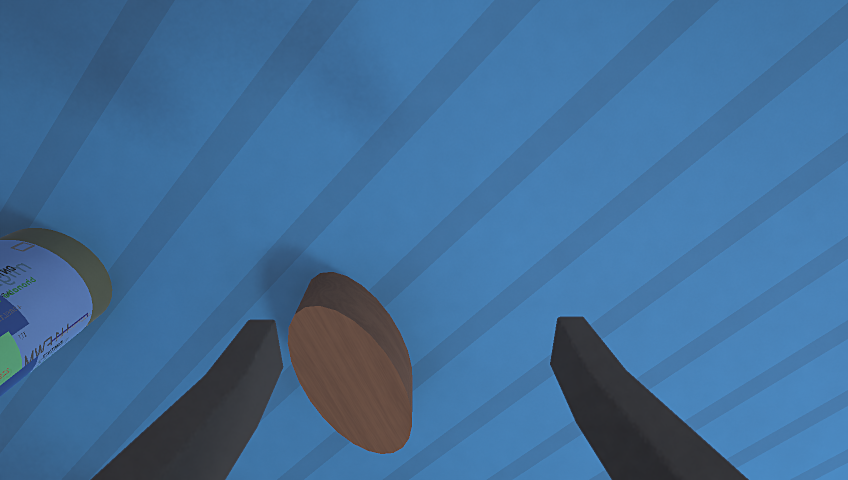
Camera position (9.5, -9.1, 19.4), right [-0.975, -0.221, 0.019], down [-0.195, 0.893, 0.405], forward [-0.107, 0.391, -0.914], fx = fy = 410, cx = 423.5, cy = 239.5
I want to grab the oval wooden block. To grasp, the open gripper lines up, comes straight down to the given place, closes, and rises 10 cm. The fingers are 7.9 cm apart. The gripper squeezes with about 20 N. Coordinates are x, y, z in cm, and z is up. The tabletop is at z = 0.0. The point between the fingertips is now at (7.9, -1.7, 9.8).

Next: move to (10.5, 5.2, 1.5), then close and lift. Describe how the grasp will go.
It's held firmly, and lifts cleanly.

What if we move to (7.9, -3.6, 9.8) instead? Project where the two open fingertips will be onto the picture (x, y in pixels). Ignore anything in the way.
(285, 290) and (576, 288)

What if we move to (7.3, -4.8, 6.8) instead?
(332, 213) and (574, 211)

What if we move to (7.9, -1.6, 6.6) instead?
(306, 290) and (525, 288)

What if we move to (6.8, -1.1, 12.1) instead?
(293, 432) and (611, 427)
